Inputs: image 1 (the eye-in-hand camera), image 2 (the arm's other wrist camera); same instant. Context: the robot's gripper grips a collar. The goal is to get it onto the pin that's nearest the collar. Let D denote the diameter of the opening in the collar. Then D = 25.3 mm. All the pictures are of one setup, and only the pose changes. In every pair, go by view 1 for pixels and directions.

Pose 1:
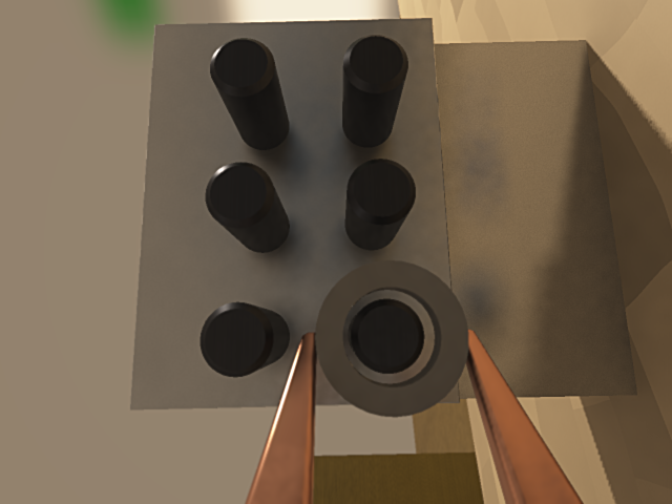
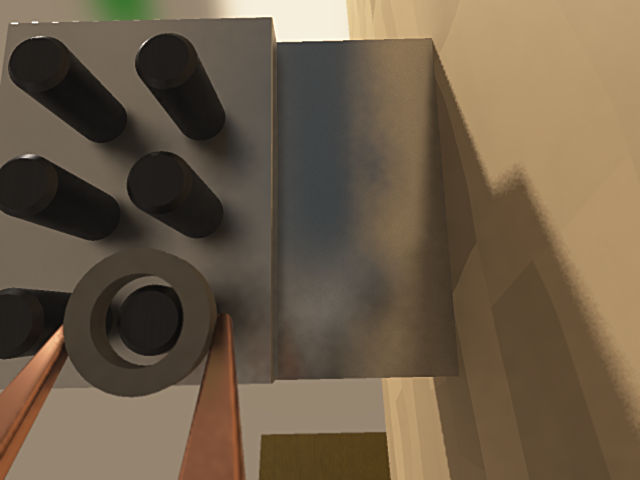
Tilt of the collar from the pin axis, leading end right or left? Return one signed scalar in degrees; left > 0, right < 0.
0
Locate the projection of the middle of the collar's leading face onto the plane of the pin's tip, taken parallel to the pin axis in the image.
[388, 335]

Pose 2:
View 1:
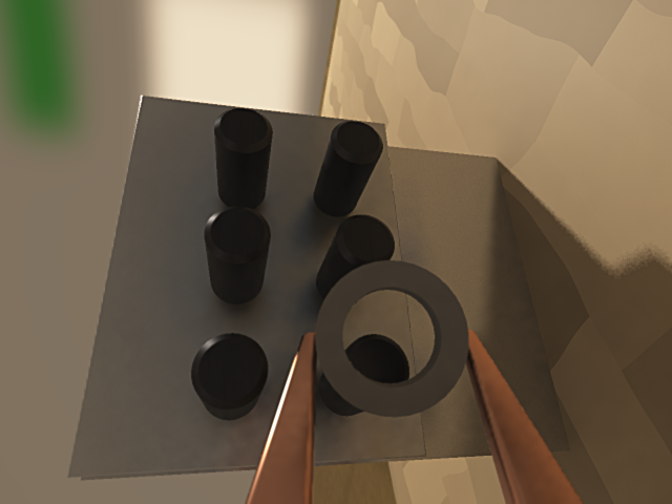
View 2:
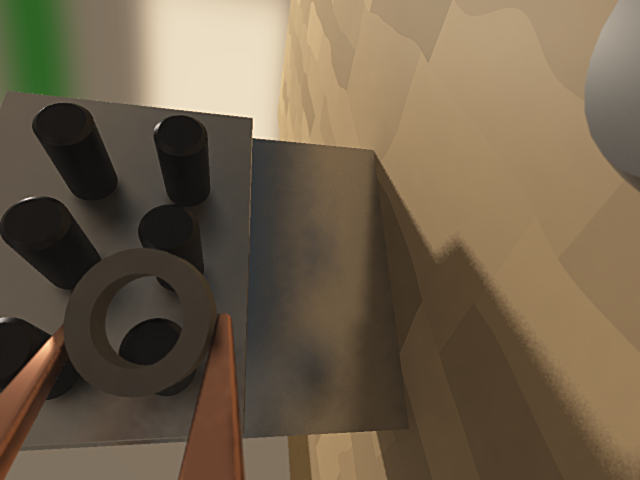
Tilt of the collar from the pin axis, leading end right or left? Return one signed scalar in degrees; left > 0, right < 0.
-12
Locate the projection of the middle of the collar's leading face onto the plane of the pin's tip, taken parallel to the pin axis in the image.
[376, 345]

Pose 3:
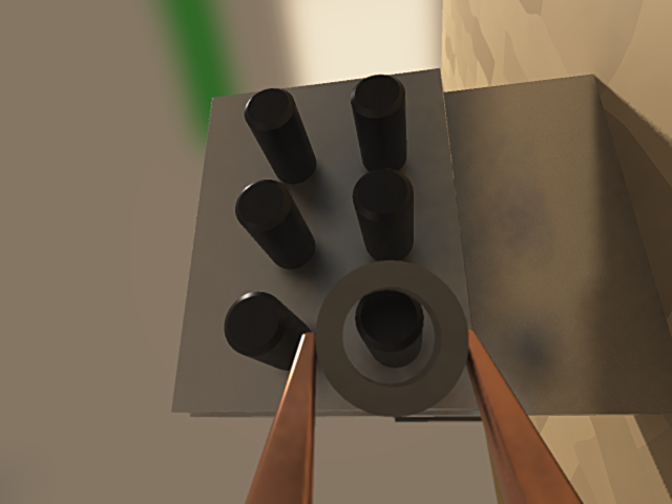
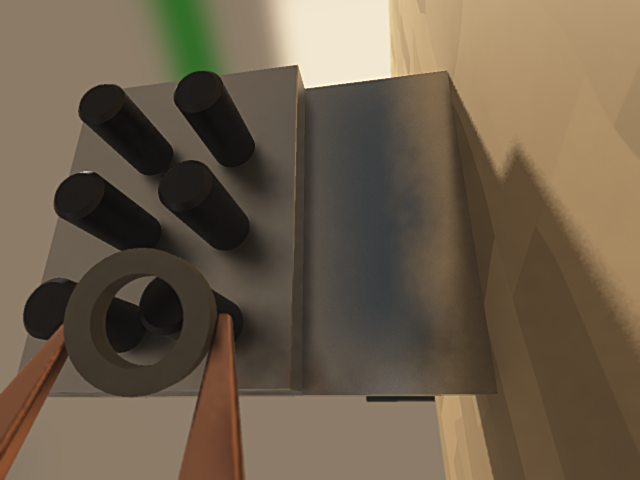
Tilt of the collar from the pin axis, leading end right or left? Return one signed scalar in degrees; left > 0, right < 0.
9
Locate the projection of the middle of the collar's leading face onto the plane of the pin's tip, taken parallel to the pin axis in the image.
[389, 340]

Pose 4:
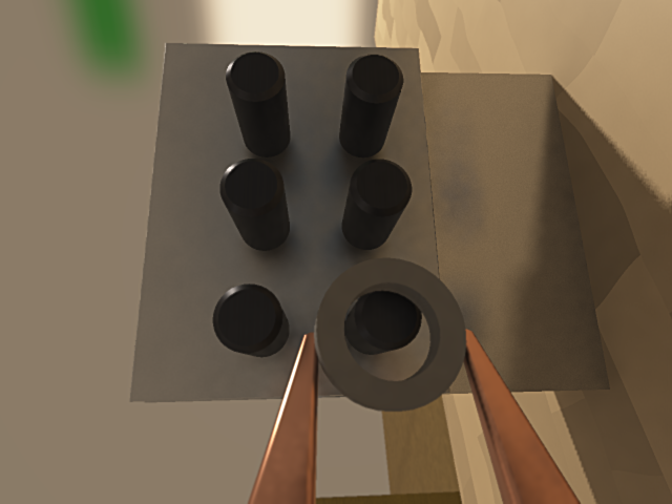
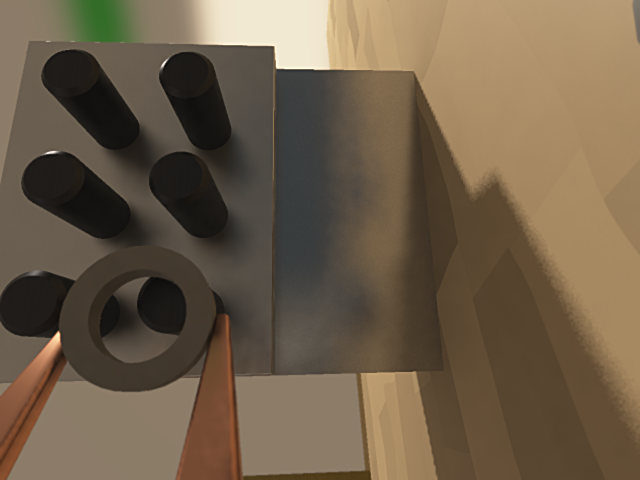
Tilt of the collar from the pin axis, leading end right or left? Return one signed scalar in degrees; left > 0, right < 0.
4
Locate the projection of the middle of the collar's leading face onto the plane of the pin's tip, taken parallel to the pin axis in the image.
[380, 337]
